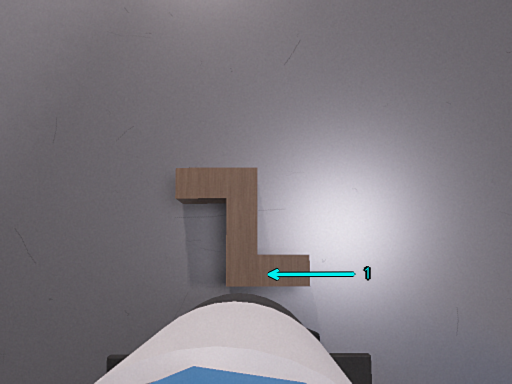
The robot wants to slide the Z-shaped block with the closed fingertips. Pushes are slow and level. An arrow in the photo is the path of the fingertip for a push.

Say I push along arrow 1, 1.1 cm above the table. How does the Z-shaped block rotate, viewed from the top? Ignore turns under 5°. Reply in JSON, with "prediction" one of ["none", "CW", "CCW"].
{"prediction": "CW"}
